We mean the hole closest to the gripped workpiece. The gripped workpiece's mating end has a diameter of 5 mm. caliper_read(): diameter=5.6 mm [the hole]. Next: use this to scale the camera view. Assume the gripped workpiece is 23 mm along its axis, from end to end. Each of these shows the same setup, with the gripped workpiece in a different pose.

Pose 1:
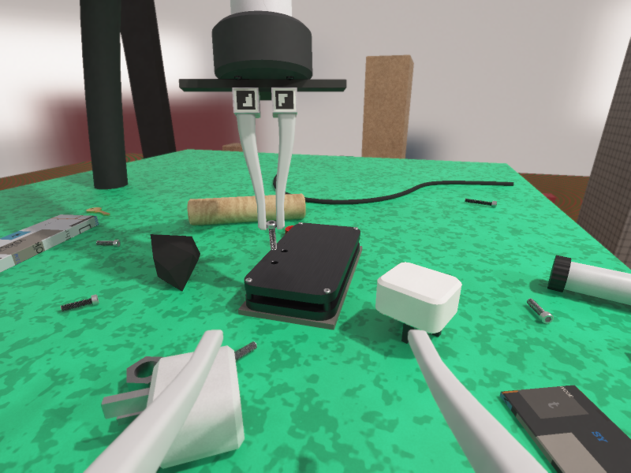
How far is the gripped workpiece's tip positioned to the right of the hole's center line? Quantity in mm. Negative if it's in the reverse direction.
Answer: 0.1
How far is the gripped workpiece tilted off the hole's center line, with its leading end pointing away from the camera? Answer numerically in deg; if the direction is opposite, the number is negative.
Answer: 8
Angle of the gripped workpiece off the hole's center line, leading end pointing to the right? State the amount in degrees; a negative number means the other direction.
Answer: 2
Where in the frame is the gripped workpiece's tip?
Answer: (273, 248)
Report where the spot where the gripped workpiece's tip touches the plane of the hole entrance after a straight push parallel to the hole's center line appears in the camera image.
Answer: (274, 261)

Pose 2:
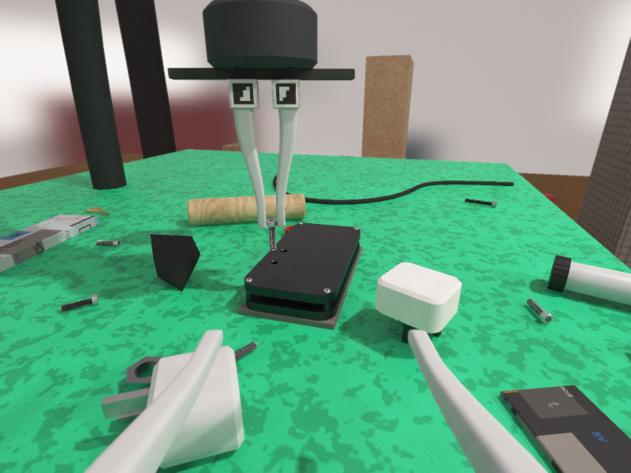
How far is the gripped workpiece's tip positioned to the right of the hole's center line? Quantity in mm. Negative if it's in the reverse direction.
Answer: -0.4
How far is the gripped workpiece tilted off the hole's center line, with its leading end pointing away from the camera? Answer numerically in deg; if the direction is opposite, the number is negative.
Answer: 0
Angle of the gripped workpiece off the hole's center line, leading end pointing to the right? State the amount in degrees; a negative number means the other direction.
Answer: 0
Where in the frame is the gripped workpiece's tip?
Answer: (273, 249)
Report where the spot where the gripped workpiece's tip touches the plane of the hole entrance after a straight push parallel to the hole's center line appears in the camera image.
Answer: (273, 265)

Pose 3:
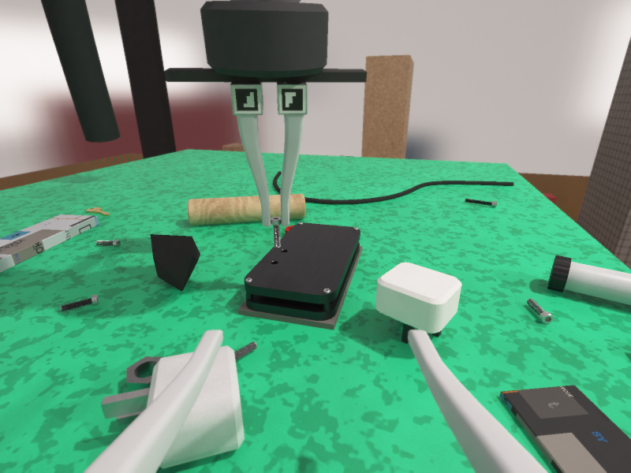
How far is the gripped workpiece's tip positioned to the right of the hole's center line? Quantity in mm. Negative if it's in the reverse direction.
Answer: 2.9
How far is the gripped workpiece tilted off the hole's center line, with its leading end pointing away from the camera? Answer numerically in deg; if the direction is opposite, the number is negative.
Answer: 3
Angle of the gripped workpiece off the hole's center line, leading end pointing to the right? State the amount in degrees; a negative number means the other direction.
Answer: 0
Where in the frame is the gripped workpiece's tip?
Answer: (277, 246)
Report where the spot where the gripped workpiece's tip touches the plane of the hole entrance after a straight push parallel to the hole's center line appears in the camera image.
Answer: (278, 263)

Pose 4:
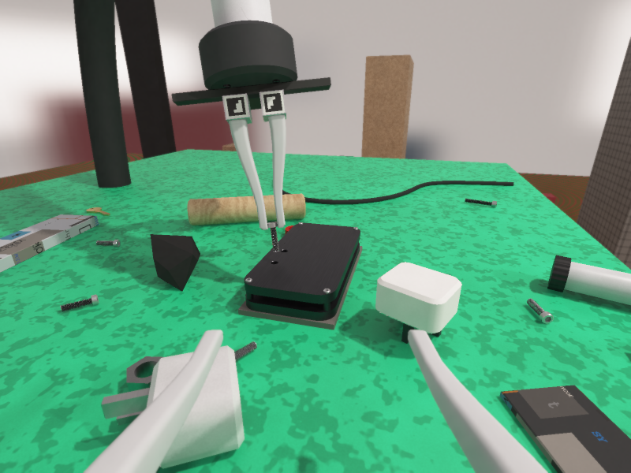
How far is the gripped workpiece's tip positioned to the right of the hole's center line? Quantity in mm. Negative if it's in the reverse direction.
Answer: 2.0
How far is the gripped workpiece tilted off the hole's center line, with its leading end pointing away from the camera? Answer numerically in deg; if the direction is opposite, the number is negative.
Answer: -15
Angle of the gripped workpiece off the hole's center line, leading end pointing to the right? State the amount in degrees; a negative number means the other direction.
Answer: 5
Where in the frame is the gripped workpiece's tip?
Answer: (276, 251)
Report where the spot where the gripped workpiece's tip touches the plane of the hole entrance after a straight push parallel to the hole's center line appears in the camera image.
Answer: (276, 261)

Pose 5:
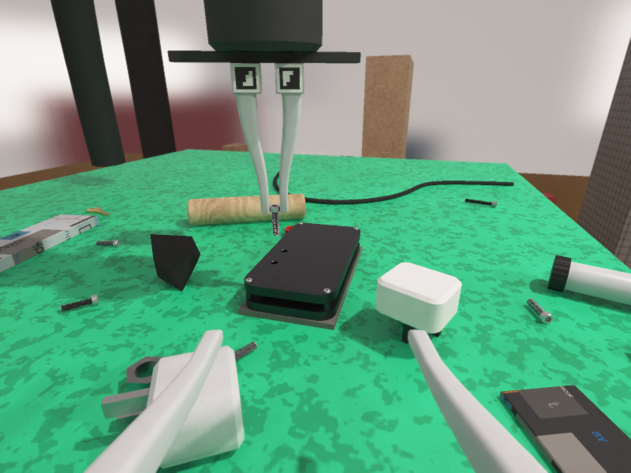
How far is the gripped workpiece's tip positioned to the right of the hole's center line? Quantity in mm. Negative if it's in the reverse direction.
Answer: 2.3
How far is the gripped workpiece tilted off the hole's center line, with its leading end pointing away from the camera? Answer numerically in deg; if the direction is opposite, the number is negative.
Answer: 3
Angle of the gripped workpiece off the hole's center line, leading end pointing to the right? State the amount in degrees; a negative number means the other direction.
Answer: 0
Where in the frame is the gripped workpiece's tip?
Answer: (276, 234)
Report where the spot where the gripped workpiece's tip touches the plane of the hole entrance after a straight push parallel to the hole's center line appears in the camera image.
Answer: (277, 262)

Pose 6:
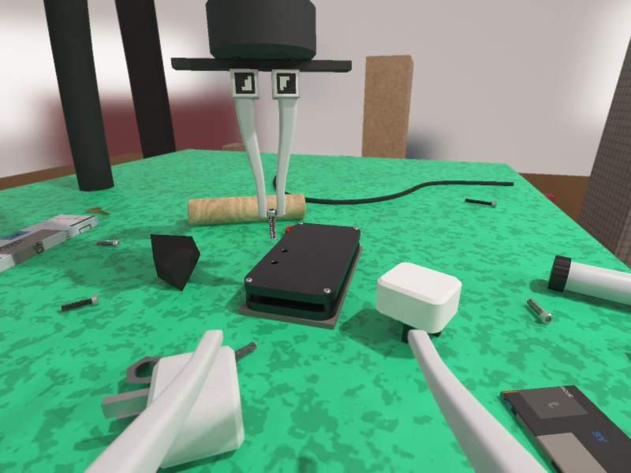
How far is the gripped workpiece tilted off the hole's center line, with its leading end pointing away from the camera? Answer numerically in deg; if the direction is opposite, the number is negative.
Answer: 4
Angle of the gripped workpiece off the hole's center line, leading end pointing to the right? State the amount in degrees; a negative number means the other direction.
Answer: 0
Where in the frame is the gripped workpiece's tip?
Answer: (273, 237)
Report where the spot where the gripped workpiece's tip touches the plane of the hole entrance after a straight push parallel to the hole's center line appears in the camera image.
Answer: (274, 261)

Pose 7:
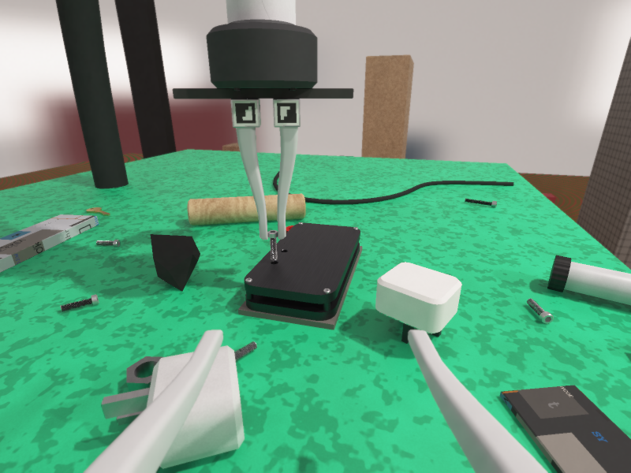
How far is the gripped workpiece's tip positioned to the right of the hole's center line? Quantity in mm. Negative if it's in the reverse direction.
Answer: 0.0
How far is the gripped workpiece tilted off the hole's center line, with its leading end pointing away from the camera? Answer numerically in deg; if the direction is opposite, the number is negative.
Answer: 0
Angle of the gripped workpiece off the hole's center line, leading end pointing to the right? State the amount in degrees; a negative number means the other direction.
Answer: 0
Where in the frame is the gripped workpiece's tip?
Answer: (274, 259)
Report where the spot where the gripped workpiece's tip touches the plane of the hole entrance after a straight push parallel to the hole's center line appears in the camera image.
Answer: (274, 262)

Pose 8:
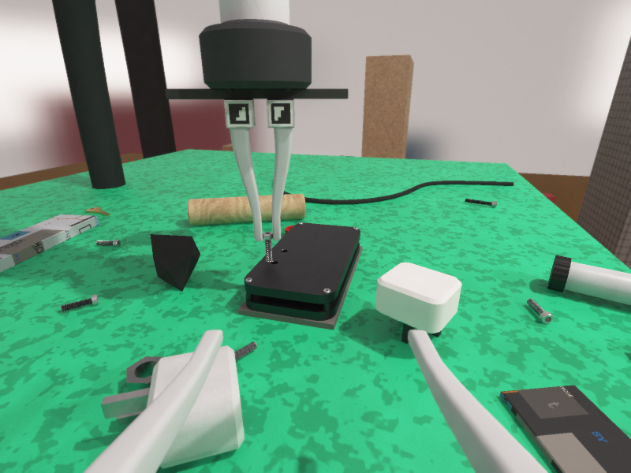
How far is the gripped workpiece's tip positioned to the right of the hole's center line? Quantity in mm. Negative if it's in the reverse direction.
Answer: -3.9
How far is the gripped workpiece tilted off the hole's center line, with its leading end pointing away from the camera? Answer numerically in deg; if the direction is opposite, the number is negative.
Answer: 0
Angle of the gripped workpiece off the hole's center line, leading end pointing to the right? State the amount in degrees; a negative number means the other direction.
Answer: 0
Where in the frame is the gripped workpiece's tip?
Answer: (269, 260)
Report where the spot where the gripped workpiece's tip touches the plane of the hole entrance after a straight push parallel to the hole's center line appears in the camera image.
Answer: (269, 263)
